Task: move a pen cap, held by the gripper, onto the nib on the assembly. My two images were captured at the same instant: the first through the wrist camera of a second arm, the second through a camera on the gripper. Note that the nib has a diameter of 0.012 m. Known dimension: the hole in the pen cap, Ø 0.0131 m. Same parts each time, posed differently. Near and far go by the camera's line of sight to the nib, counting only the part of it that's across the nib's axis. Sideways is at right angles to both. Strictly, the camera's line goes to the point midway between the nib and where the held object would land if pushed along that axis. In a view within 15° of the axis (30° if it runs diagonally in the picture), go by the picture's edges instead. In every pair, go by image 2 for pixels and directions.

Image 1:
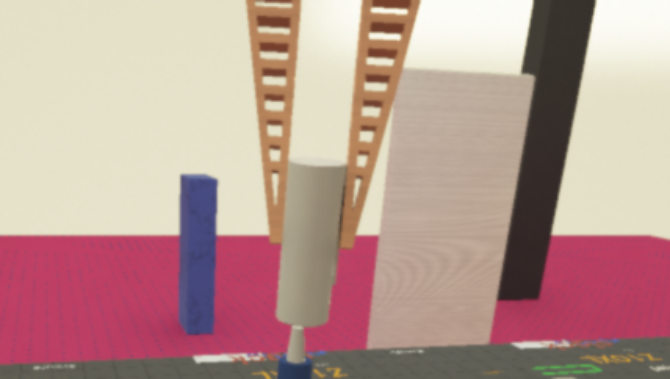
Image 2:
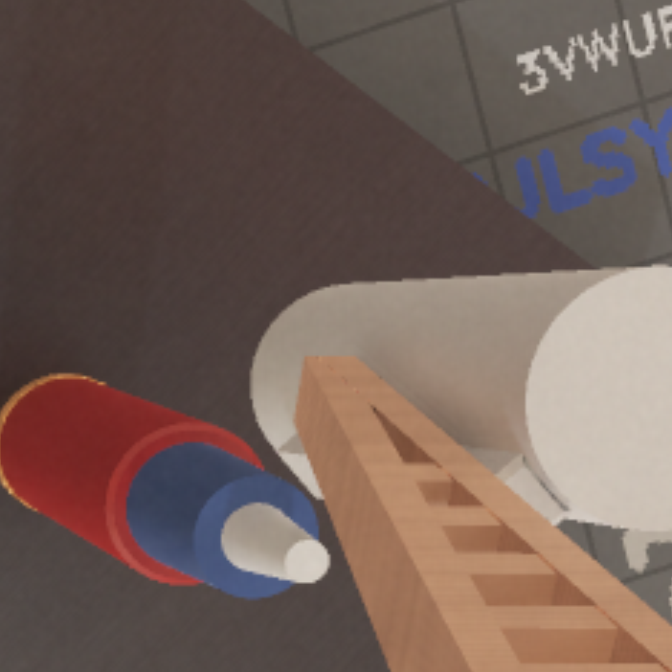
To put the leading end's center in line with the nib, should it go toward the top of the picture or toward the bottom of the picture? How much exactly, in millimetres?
Down, 14.3 mm

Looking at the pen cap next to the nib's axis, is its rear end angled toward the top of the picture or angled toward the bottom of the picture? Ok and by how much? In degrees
Up, 4.5°

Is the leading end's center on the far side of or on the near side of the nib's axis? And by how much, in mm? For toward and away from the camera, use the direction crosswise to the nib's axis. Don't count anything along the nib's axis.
Near side, 6.0 mm
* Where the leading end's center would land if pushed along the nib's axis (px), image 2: (311, 372)

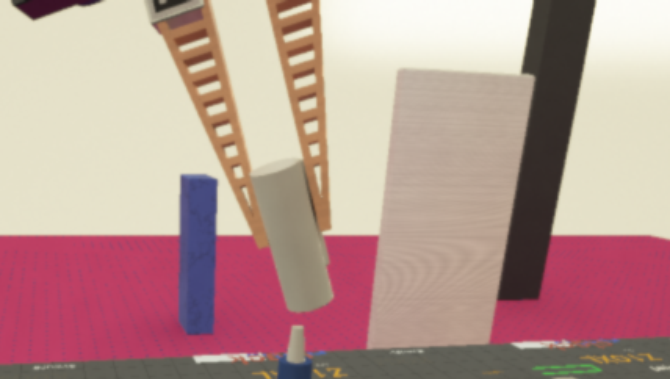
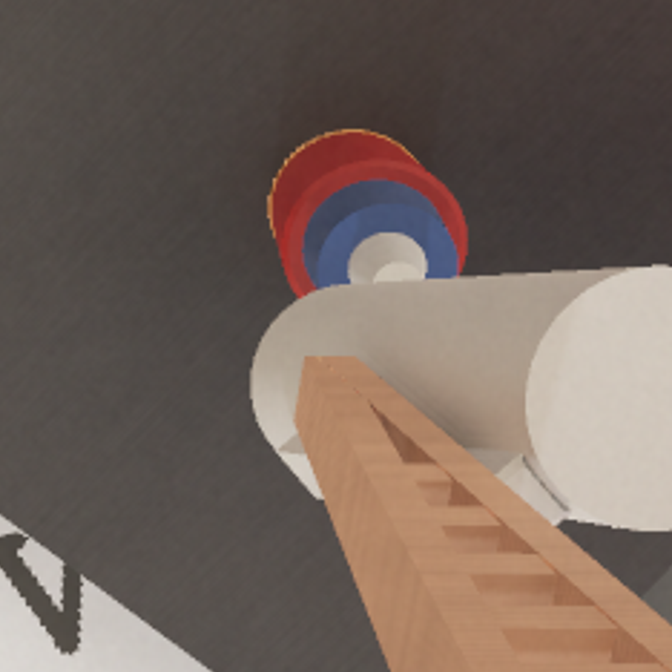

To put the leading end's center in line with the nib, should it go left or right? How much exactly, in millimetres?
Right, 3.4 mm

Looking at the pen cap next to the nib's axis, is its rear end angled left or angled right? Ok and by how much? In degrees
Right, 18.0°

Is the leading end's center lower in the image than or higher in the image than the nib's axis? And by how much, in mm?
Lower, 6.9 mm
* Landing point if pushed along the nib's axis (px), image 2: (343, 368)

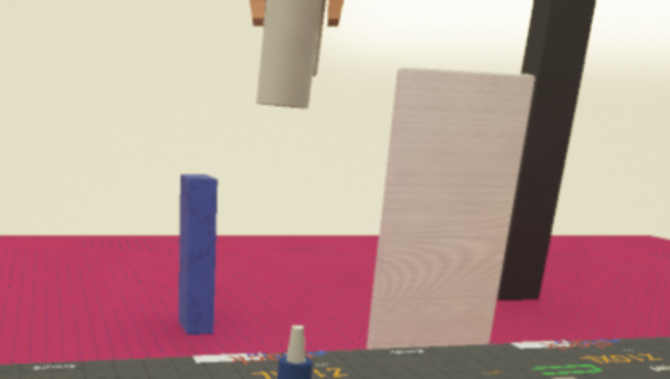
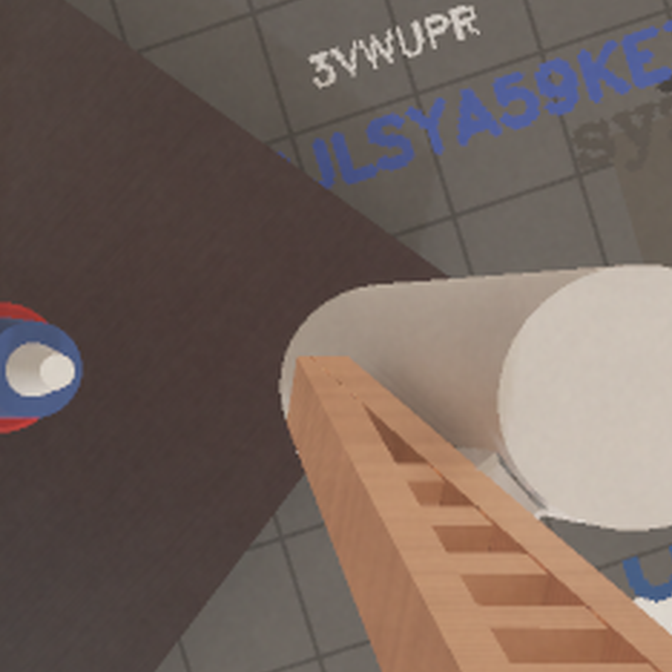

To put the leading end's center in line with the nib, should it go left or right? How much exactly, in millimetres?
Left, 9.0 mm

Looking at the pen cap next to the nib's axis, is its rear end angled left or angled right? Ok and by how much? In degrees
Left, 3.4°

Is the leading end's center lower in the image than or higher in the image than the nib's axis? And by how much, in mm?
Higher, 0.1 mm
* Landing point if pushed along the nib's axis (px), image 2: (143, 370)

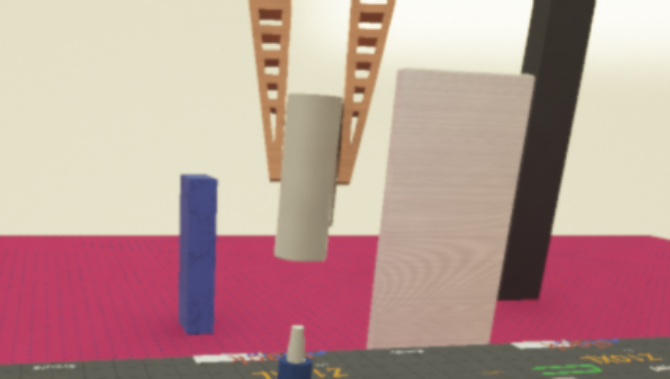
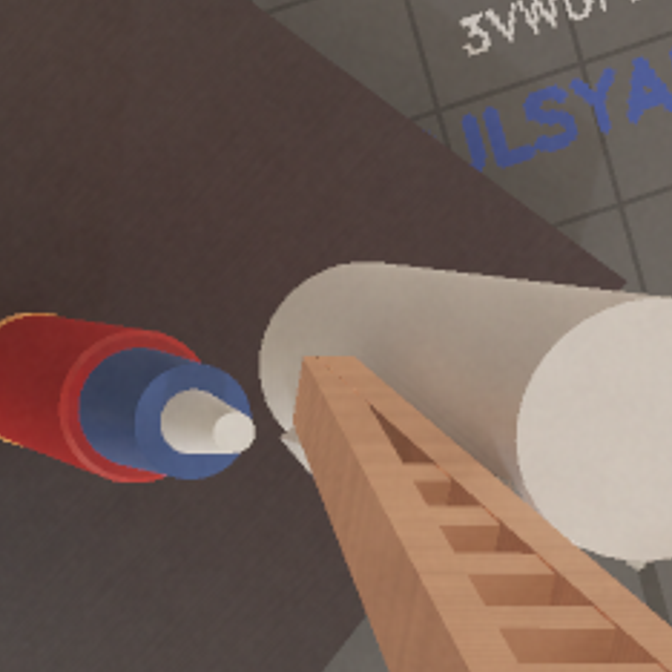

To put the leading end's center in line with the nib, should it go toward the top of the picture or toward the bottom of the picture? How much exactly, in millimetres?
Down, 7.8 mm

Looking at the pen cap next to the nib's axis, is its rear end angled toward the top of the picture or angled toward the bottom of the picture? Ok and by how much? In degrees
Down, 2.0°
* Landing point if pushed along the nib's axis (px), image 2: (250, 344)

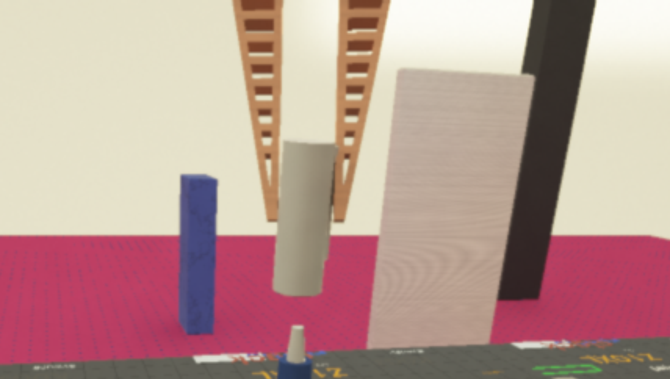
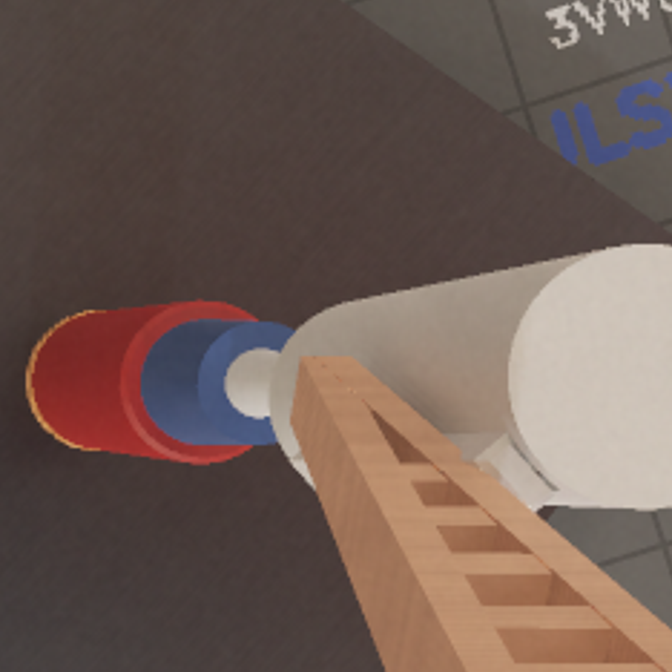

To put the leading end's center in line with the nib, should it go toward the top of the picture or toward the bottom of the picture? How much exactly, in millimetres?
Up, 1.0 mm

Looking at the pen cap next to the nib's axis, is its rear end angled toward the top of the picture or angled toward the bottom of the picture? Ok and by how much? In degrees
Up, 2.3°

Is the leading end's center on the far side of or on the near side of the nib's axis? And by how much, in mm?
Far side, 1.1 mm
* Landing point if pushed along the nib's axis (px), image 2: (316, 396)
